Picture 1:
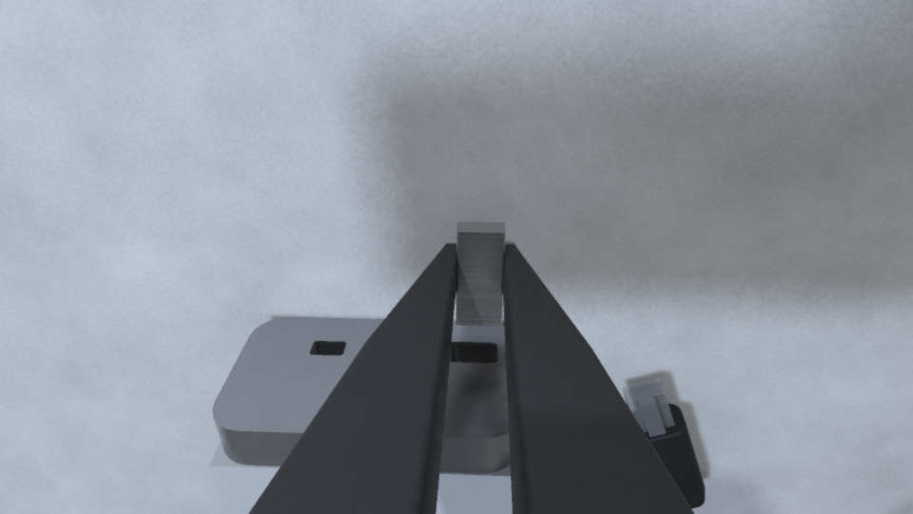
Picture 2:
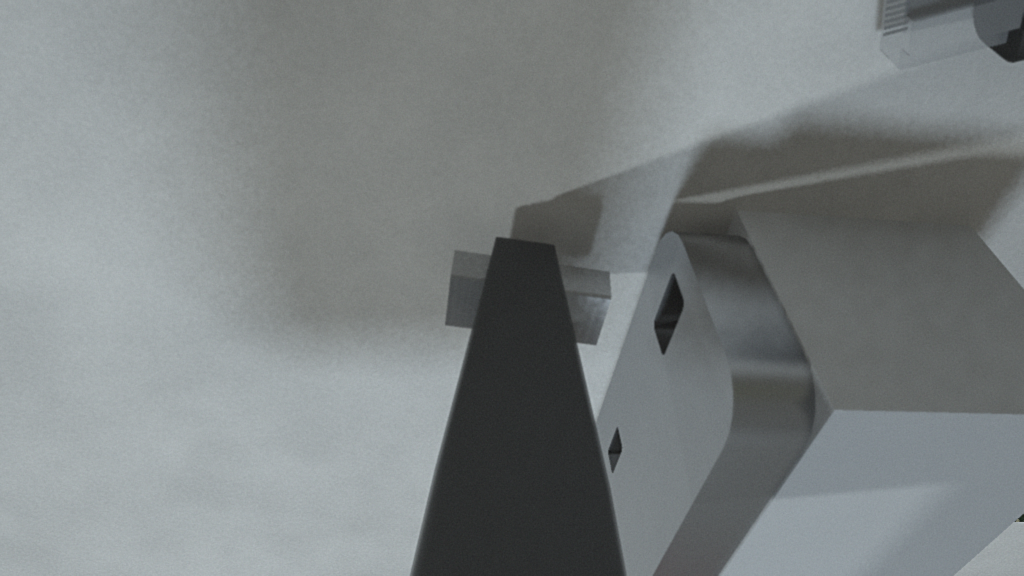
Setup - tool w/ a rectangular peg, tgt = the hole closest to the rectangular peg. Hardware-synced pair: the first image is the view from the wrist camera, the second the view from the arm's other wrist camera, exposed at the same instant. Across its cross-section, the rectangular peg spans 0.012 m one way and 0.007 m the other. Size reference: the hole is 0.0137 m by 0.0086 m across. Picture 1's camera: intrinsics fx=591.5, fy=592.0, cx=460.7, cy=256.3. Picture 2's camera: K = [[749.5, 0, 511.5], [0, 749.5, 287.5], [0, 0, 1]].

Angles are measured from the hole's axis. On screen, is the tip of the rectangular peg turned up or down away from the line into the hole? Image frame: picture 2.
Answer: down

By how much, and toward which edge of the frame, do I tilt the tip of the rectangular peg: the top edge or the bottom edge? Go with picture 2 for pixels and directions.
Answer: 5.2° toward the top edge

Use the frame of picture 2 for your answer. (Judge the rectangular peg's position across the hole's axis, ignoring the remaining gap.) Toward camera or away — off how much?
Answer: 1.5 mm toward the camera.

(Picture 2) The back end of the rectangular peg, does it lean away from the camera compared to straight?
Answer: Yes
